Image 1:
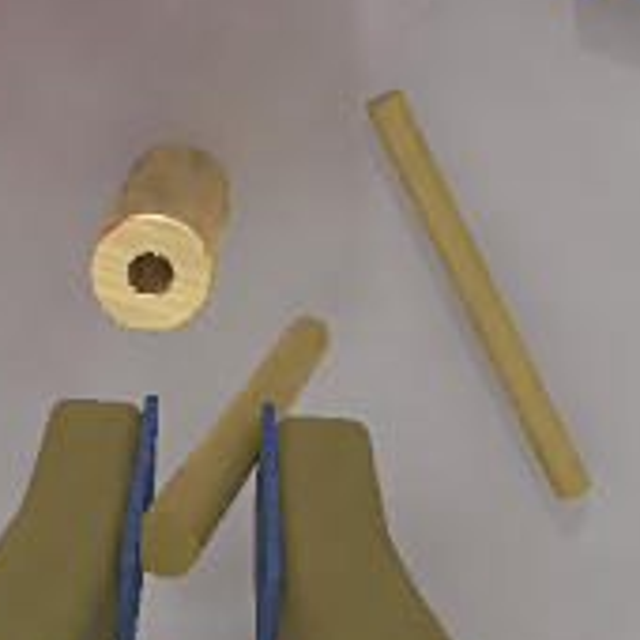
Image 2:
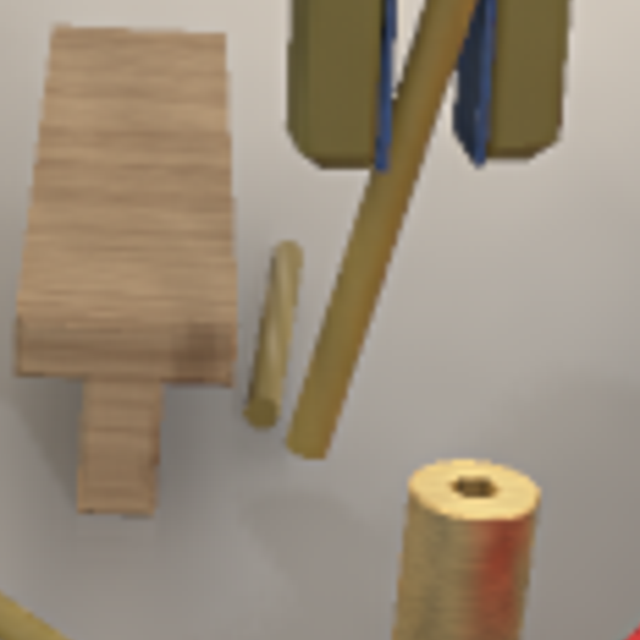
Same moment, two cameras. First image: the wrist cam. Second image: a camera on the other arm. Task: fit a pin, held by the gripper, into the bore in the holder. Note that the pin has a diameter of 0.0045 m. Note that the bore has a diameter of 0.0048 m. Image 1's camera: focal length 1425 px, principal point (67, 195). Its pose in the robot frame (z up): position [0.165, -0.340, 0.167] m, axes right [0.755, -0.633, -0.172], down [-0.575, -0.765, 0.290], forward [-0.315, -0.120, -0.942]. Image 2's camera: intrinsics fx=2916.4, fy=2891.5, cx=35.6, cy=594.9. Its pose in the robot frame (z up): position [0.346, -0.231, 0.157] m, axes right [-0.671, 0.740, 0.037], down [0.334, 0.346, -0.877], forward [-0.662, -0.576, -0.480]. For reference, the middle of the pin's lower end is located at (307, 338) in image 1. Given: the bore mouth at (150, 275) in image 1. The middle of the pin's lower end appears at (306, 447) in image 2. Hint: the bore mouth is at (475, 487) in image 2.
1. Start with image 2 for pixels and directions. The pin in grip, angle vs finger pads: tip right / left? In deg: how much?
Left, 13°

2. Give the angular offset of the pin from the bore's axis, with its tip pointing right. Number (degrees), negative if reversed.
-11

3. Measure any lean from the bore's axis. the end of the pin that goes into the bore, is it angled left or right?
left

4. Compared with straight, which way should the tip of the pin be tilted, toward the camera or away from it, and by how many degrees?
Toward the camera, 4°

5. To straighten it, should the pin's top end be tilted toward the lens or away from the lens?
Away from the lens, 4 degrees.

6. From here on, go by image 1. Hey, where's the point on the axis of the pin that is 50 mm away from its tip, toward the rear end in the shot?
(181, 519)

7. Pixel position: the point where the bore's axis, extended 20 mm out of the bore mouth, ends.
(124, 350)

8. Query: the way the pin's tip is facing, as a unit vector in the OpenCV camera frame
[0.33, -0.16, 0.93]

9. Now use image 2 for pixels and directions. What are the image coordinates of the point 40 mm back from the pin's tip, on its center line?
(421, 90)

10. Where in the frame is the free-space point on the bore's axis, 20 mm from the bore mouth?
(497, 303)

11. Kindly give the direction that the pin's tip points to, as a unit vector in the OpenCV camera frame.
[-0.22, 0.80, 0.56]

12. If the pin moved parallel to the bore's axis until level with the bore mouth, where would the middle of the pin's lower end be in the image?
(303, 470)

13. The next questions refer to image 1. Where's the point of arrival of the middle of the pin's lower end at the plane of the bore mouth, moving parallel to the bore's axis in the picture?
(308, 328)
